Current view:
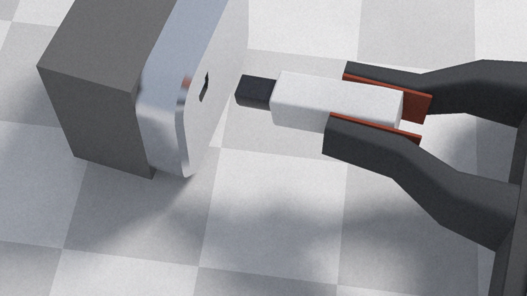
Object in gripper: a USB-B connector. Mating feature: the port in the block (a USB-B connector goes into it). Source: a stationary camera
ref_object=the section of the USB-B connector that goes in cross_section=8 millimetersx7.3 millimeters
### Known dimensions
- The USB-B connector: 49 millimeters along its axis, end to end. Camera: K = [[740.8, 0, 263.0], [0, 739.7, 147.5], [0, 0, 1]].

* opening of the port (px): [203, 88]
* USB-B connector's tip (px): [239, 91]
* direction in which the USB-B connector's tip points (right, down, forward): [-0.95, -0.18, 0.27]
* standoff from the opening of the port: 11 mm
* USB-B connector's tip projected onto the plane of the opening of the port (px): [206, 82]
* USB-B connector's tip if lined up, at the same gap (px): [237, 97]
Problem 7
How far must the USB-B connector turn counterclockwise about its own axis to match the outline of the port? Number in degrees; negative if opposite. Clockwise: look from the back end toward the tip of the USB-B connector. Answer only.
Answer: 0
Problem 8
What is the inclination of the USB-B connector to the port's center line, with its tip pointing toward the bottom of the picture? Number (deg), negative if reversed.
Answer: 5
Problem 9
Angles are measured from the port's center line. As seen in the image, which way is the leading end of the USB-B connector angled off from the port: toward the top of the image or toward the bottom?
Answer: bottom
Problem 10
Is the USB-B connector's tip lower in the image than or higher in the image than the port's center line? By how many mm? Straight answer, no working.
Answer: higher, 2 mm
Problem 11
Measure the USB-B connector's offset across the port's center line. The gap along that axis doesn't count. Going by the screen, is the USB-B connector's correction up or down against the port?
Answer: The correction is down on the screen.
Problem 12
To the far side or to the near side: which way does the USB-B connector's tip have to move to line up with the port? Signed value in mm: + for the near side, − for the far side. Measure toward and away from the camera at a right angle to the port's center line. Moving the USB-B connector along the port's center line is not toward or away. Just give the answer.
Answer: 1
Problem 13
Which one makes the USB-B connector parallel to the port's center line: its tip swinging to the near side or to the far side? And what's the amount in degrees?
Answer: near side, 7°
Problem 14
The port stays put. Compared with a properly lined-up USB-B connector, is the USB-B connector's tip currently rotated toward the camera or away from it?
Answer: The tip is rotated 7° away from the camera.
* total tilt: 9°
